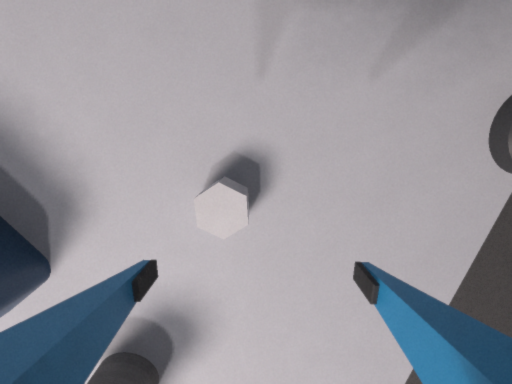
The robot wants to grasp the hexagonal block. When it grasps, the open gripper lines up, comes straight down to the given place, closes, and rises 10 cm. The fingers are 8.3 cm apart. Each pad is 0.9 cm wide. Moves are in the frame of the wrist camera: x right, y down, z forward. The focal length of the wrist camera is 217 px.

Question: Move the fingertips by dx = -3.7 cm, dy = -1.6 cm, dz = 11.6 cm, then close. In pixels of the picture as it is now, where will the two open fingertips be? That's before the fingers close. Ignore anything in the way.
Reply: [173, 208] and [260, 209]

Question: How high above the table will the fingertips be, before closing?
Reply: 1.9 cm

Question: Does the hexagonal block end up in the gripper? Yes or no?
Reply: Yes
